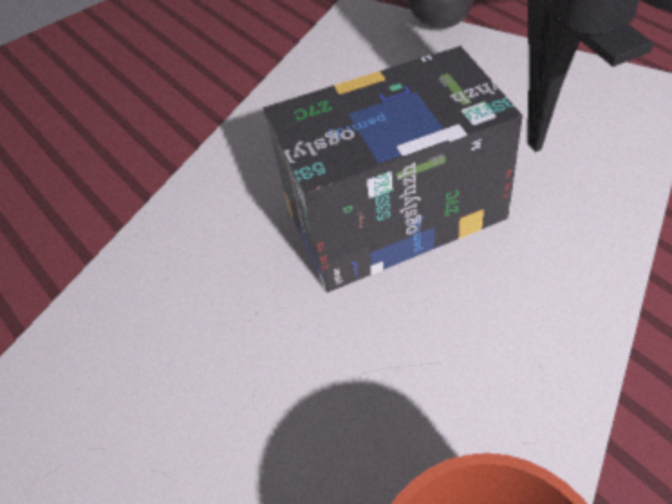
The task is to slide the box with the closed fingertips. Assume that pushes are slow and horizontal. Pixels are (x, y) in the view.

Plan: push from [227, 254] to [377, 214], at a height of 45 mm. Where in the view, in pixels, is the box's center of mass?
[395, 167]

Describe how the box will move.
It slides, and turns counterclockwise by about 15° (seen from above).
